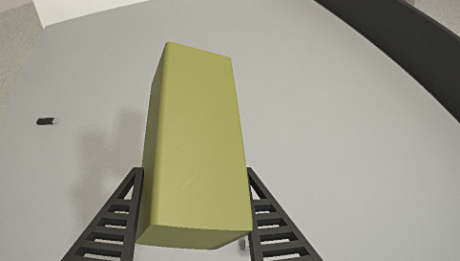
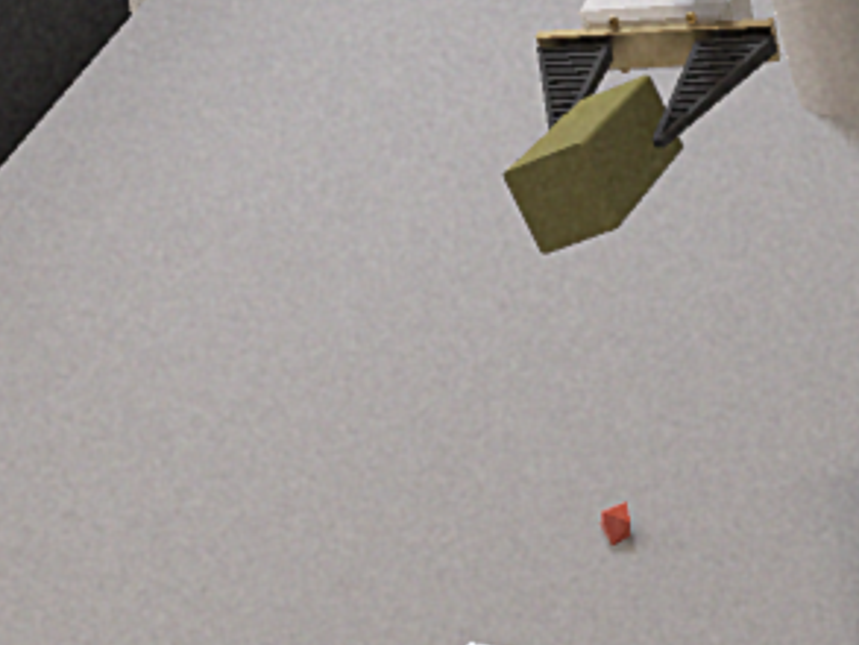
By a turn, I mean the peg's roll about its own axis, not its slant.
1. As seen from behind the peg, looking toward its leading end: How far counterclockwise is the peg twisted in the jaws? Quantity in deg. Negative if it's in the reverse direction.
-19
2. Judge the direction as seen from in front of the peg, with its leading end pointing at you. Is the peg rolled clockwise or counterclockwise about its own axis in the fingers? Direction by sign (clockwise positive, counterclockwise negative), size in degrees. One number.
-19
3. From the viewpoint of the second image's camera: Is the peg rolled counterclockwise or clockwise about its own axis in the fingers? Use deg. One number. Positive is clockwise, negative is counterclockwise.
-19
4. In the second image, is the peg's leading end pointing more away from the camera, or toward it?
Toward
